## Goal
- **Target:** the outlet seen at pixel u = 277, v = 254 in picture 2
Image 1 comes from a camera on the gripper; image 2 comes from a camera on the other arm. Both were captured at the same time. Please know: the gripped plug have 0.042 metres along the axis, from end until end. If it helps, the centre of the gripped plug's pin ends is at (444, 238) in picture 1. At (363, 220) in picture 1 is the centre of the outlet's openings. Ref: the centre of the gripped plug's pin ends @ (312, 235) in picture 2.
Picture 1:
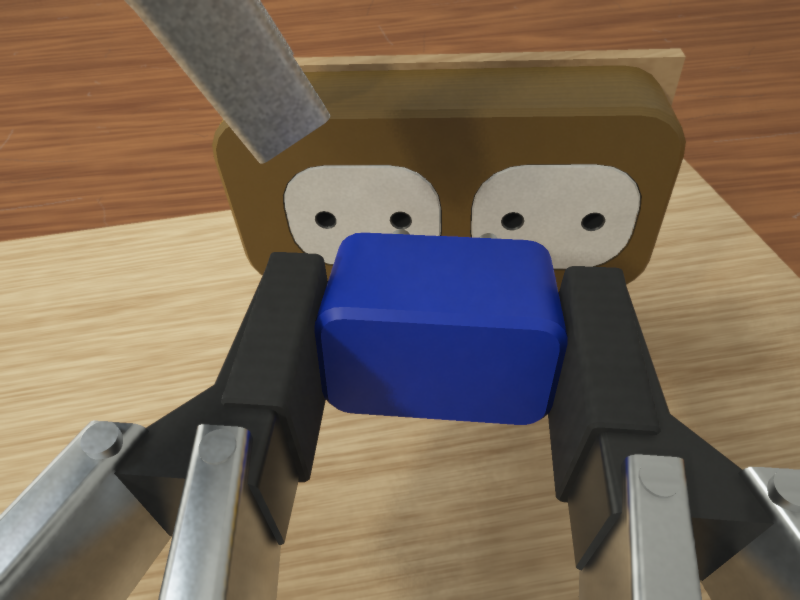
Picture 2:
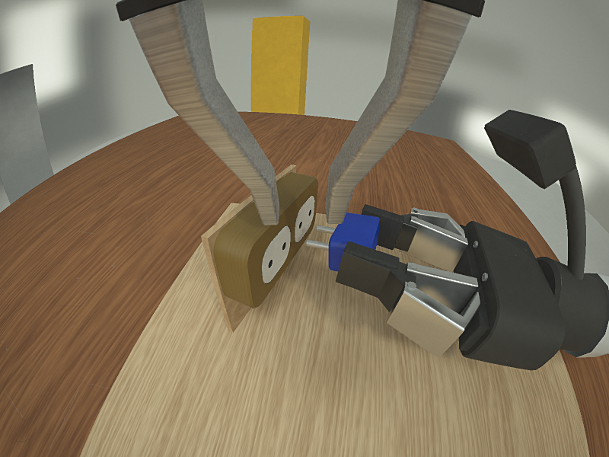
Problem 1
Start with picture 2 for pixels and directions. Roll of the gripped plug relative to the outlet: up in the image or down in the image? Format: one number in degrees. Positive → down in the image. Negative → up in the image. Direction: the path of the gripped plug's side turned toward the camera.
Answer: -3
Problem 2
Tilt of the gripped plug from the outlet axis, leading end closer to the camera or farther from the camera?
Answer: Farther
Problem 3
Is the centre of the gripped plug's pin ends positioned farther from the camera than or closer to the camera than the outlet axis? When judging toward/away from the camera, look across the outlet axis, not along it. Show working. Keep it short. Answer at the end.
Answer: Picture 2: leading end at (312, 235), outlet at (277, 254)
Picture 1: leading end at (444, 238), outlet at (363, 220)
Let g be the gap along the axis, d the offset away from picture 2's camera, and s the offset downward in picture 2
s ≈ -18.9 mm
In picture 2 it looks 17.6 mm out along the axis: 0.93 g + 0.35 d + 0.02 s = 17.6
In picture 1 it looks 18.2 mm across the axis (right is positive): 0.9 d - 0.44 s = 18.2
Solving: g = 15.2 mm, d = 11.0 mm
Final answer: Farther
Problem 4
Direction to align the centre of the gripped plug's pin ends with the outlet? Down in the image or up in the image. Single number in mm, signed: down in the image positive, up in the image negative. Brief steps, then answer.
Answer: Leading end at (312, 235), outlet at (277, 254)
Gap along the axis ≈ 15.1 mm
Pushed straight in, it lands at (291, 229)
Its miss has a component of 28.6 px up in the image
Scale that way ≈ 1.52 px/mm
Offset = 28.6 / 1.52 = 18.8 mm
Final answer: 18.8
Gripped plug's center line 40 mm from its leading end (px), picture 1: (437, 367)
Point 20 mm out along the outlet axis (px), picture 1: (351, 274)
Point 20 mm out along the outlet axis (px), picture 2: (306, 264)
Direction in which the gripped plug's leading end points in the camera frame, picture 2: [-0.93, -0.15, 0.34]
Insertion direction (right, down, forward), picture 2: [-0.93, -0.26, 0.28]
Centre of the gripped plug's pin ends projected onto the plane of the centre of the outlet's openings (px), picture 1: (446, 198)
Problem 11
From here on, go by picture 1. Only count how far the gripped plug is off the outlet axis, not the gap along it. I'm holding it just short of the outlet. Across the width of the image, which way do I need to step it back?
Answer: To the left.
